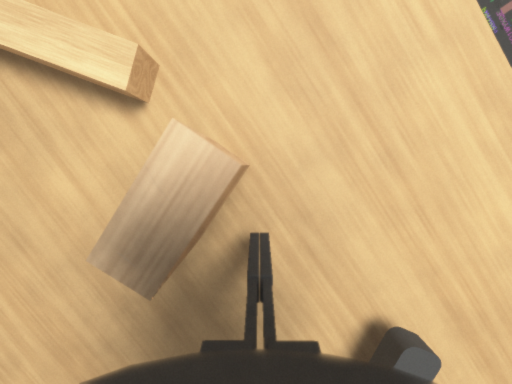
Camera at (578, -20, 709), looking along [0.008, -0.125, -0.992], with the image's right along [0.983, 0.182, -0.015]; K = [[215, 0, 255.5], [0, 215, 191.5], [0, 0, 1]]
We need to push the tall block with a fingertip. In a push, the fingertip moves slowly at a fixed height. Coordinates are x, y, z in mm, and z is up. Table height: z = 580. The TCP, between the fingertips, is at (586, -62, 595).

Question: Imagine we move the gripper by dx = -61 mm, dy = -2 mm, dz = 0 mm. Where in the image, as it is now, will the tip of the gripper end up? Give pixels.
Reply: (151, 227)

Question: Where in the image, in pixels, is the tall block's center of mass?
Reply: (191, 198)

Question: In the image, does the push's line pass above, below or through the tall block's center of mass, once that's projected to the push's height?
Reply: Below it

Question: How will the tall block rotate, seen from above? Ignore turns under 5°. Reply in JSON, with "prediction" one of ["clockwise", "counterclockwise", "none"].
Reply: {"prediction": "clockwise"}

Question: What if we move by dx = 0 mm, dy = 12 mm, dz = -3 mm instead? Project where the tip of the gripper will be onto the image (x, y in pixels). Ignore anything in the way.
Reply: (263, 220)

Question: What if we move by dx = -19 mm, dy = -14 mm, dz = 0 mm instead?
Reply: (221, 260)
